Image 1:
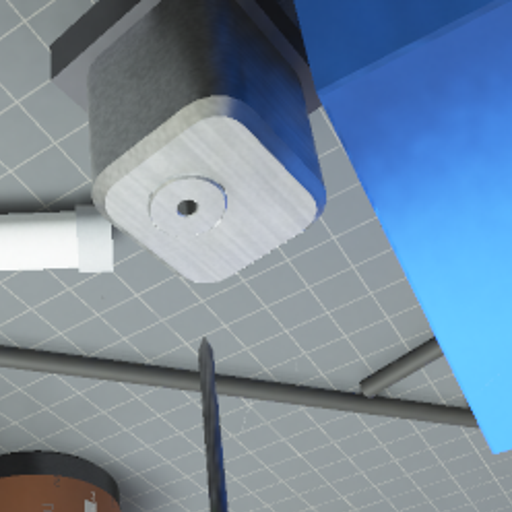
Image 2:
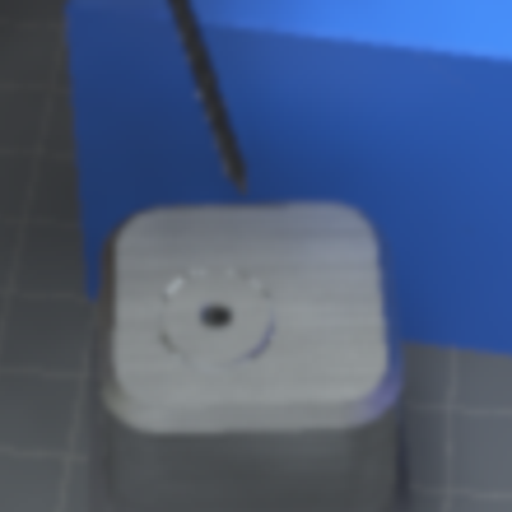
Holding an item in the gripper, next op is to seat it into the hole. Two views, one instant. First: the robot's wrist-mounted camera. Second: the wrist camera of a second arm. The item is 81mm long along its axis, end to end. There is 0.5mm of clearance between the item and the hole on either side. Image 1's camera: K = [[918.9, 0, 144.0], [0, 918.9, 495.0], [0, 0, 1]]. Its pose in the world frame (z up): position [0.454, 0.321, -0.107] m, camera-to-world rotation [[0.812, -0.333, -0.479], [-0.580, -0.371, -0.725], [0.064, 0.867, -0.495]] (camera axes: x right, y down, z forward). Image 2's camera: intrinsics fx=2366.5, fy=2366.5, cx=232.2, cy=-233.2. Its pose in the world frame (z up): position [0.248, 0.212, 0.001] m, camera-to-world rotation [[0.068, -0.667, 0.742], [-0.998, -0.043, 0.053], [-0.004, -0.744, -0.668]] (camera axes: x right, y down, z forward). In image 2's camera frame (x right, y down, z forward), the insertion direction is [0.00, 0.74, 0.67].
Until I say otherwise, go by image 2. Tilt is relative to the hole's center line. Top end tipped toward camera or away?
away

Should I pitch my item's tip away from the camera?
Yes.

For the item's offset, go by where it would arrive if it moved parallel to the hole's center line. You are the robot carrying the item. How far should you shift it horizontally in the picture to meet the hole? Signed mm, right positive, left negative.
-3.1 mm

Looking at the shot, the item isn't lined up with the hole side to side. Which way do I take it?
Left

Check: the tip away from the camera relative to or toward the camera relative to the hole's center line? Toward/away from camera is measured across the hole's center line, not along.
Toward

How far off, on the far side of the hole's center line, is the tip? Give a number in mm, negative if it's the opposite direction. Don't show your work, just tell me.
-1.8

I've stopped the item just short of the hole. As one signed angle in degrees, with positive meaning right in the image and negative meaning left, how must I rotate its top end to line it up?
13°

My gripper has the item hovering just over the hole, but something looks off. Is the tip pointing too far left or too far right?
Too far right.
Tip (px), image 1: (204, 337)
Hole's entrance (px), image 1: (187, 208)
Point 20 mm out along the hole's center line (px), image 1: (199, 302)
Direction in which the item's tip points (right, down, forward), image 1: [-0.01, -0.71, 0.70]
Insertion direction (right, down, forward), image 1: [-0.06, -0.87, 0.49]
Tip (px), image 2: (244, 194)
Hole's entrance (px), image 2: (216, 315)
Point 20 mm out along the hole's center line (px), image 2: (214, 204)
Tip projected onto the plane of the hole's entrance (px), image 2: (244, 328)
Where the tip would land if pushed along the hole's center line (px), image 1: (190, 224)

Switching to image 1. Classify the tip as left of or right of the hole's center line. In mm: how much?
Right, 0.1 mm
